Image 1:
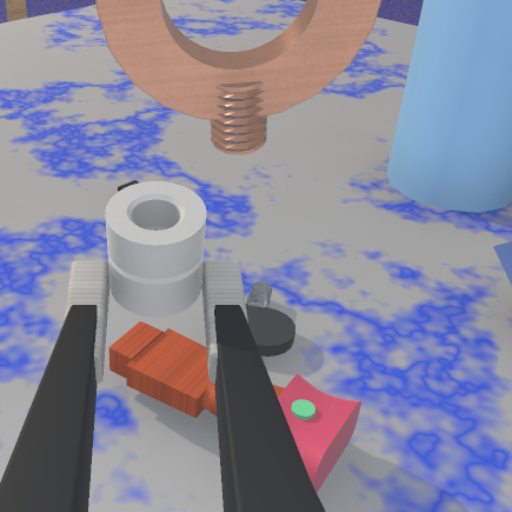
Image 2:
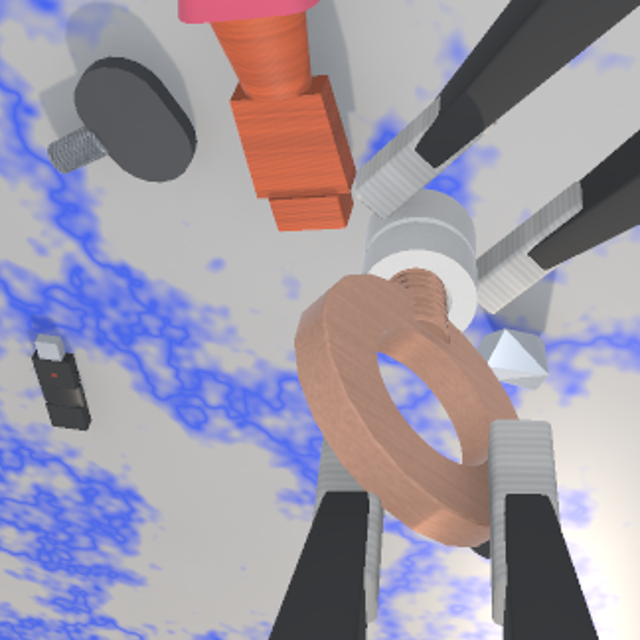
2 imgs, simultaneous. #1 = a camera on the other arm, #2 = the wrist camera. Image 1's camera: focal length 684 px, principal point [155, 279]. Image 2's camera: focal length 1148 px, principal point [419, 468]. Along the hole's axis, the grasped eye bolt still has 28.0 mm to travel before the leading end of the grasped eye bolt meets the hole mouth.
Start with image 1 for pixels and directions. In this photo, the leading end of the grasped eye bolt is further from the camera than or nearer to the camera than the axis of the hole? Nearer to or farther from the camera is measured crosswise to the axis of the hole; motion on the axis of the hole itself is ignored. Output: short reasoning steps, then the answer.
Image 1: leading end at [238, 140], hole at [155, 211]
Image 2: leading end at [414, 291], hole at [418, 300]
Let g be the gap along the axis, d the offset away from image 1's camera, and s the offset to the right in image 1
s ≈ 15.5 mm
In image 1 it looks 12.4 mm out along the axis: 0.78 g + 0.63 d - 0.04 s = 12.4
In image 2 it looks -0.6 mm across the axis (right is positive): -0.73 d - 0.69 s = -0.6
Solving: g = 27.9 mm, d = -13.8 mm
Final answer: nearer

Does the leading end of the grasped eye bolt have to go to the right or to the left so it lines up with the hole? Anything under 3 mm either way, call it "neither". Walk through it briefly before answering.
Leading end at [238, 140], hole at [155, 211]
Gap along the axis ≈ 28.0 mm
Pushed straight in, it lands at [227, 257]
Its miss has a component of 73.2 px to the right
Scale that way ≈ 4.73 px/mm
Offset = 73.2 / 4.73 = 15.5 mm
Final answer: left

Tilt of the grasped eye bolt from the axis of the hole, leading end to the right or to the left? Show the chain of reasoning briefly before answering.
Leading end at [238, 140]
20 mm back along its center line: [238, 30]
If it were straight, that would be at [249, 29]
The difference has a component of 11.6 px to the left
At about 6.48 px/mm, that's 11.6 / 6.48 = 1.8 mm
Its rear end leans asin(1.8 / 20) = 5° that way, so its leading end points to the right
Final answer: right

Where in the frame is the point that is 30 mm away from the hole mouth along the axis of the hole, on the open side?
[155, 87]

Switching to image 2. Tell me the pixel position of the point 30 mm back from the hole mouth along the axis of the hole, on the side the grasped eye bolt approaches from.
[413, 401]

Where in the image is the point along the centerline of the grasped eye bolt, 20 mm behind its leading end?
[419, 376]

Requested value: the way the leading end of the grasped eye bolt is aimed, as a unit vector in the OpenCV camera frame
[-0.04, -0.72, 0.69]

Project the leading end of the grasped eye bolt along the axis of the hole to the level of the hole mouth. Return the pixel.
[418, 202]
